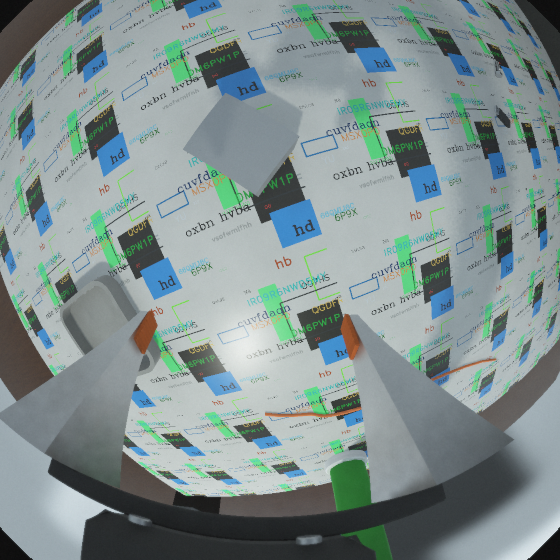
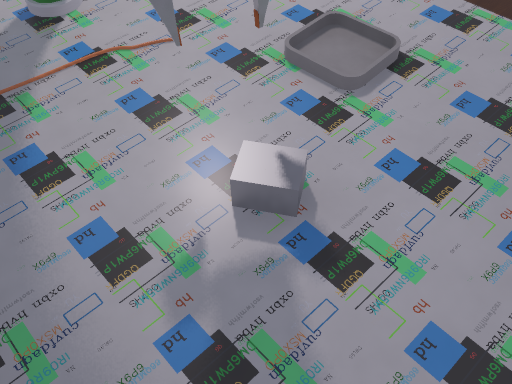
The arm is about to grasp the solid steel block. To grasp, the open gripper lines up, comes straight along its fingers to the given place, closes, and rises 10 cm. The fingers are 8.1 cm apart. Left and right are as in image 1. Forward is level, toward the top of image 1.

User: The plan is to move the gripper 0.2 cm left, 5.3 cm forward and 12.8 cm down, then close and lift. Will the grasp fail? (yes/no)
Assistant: yes

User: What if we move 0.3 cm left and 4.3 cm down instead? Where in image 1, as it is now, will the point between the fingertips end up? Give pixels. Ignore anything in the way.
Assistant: [248, 286]

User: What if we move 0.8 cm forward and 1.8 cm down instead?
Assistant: [247, 288]
